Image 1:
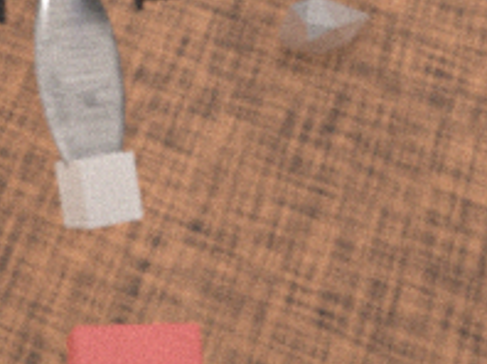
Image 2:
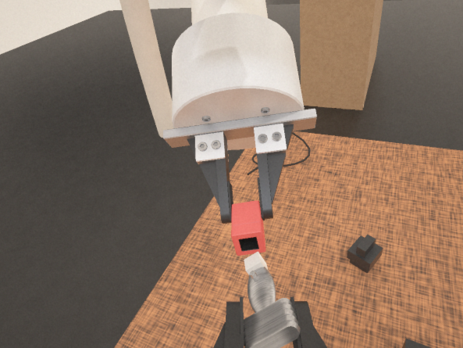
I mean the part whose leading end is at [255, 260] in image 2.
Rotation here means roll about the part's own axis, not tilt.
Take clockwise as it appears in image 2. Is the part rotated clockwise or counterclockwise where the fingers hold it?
counterclockwise
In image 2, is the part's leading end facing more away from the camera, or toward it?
away
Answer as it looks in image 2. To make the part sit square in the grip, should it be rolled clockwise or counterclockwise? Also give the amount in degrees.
32° clockwise
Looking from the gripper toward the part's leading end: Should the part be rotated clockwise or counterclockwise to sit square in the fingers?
clockwise
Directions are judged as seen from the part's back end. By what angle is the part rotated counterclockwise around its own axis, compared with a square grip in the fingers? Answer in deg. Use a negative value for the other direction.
+32
